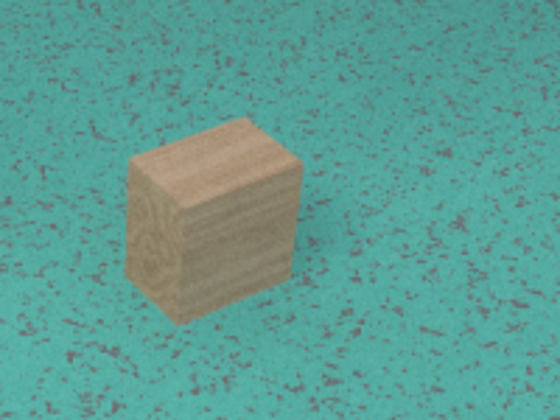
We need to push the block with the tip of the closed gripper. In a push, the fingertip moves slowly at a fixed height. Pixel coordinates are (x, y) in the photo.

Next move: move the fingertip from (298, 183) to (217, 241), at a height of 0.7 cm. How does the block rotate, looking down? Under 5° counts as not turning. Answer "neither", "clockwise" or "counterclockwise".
counterclockwise

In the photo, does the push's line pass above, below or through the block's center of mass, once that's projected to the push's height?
Above it

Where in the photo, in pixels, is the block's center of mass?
(211, 221)

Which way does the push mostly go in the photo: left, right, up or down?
left
